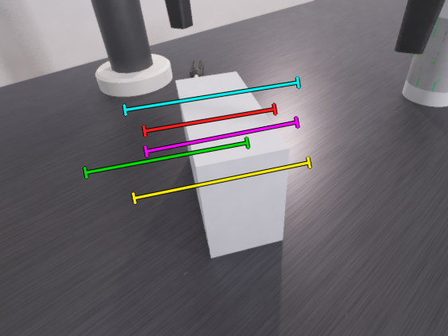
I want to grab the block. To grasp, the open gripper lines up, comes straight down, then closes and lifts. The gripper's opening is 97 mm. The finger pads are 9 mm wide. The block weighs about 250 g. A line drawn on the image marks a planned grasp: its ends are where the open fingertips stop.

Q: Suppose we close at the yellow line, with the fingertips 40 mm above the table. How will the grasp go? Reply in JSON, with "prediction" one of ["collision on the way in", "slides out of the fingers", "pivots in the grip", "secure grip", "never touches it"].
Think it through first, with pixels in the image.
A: Open fingertips: (134, 198) and (309, 162)
Way in: clear.
The fingers overlap it by 27 mm from their tips.
Width at the pads: 43 mm
Once gripped, the pads press on it head-on.
Weight: about 250 g
Center of mass: (225, 154), 30 mm horizontally from the middle of where it's gripped
The pads can hold that.
Answer: {"prediction": "secure grip"}
